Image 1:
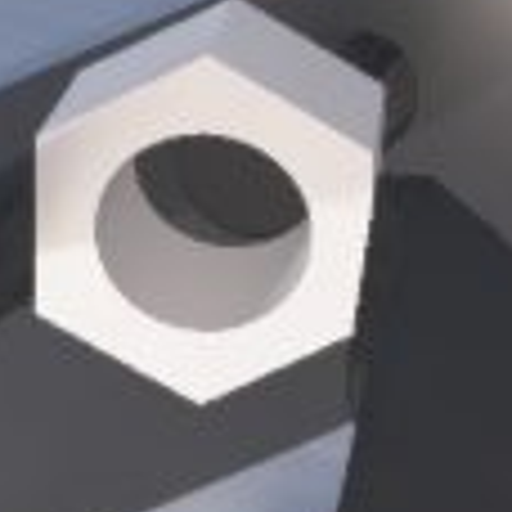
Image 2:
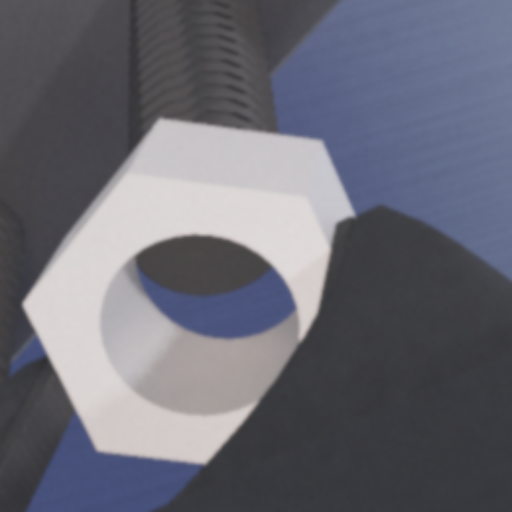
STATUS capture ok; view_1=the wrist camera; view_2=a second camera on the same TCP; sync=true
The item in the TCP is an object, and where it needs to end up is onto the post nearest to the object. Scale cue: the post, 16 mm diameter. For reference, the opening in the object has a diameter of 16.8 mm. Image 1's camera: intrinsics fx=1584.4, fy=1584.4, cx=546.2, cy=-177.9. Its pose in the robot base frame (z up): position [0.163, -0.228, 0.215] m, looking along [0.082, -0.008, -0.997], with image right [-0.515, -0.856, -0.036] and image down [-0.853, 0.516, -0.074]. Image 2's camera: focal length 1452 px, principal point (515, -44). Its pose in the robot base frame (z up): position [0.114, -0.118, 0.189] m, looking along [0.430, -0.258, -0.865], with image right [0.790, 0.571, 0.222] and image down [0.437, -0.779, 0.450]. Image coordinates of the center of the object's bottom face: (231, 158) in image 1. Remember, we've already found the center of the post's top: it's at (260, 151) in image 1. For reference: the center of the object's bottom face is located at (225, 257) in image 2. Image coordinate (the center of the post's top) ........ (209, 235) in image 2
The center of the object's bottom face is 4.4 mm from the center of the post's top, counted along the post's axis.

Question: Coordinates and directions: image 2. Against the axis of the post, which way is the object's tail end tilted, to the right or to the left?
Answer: Left

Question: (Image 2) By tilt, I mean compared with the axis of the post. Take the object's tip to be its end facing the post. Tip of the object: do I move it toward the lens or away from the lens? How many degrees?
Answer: Toward the lens, 14°

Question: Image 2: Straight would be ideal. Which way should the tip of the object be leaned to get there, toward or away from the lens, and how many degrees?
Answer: Toward the lens, 14°

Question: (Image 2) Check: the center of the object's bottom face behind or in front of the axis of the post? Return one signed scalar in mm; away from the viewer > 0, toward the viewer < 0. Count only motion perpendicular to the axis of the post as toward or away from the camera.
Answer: -0.7

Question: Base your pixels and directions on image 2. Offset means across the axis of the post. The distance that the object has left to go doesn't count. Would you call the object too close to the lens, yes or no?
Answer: Yes

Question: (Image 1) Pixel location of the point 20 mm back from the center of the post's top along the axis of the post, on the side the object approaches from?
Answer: (203, 185)

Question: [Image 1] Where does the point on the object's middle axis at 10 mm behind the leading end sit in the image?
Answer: (211, 212)

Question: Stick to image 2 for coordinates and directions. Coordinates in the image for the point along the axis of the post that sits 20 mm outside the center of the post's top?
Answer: (219, 382)

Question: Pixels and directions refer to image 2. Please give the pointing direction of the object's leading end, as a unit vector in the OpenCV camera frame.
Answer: [-0.03, -0.23, 0.97]

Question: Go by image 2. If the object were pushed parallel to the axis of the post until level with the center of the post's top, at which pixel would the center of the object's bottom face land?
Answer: (223, 228)

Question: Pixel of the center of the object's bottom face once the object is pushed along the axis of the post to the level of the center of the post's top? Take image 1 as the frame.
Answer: (243, 151)

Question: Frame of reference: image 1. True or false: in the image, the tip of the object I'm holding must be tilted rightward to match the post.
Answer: True

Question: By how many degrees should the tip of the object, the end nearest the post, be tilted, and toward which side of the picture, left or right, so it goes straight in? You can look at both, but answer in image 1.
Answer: 4° to the right

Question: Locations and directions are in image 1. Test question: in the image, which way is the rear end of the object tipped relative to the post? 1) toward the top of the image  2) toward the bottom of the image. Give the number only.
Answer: 2

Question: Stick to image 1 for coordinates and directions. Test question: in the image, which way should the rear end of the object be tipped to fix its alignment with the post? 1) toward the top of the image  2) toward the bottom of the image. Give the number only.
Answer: 1
